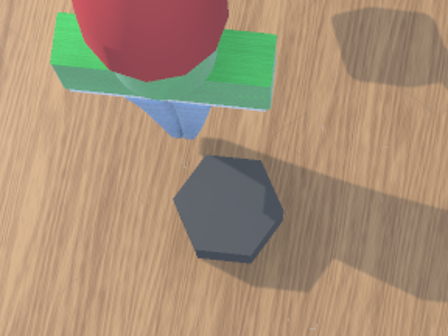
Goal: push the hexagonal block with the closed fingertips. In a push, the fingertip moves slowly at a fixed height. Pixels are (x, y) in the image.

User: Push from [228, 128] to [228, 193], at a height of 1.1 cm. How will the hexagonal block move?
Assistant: It slides along with almost no turn.

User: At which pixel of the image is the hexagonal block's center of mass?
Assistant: [229, 209]

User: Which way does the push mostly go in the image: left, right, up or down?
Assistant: down
